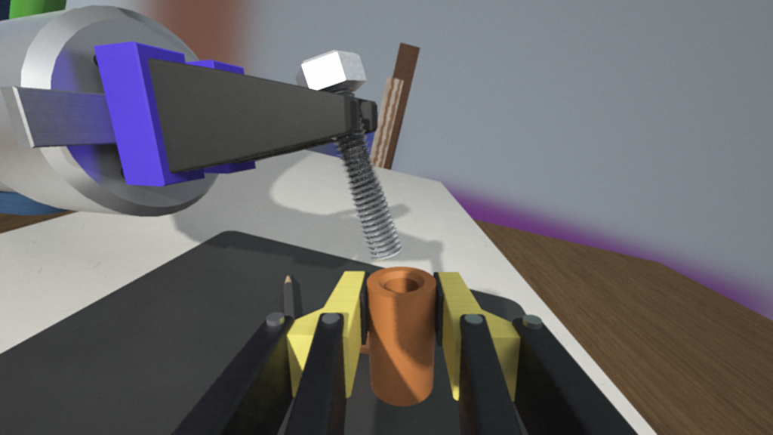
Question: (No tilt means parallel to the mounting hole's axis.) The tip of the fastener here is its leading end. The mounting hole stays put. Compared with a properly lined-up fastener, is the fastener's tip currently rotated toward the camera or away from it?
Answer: The tip is rotated 4.6° toward the camera.
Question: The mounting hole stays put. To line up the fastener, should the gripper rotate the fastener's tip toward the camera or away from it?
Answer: Rotate the tip 4.6° away from the camera.
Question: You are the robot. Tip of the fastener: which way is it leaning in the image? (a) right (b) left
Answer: a
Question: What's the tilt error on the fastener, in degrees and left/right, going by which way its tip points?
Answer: 16.3° right
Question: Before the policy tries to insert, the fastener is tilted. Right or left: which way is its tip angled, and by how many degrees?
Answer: Right, 16.3 degrees
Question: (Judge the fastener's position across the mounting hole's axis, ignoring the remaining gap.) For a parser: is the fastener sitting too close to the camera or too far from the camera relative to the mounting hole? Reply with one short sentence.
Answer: It is too far from the camera.
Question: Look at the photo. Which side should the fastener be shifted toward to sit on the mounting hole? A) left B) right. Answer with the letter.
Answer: B
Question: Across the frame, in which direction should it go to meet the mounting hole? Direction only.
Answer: right
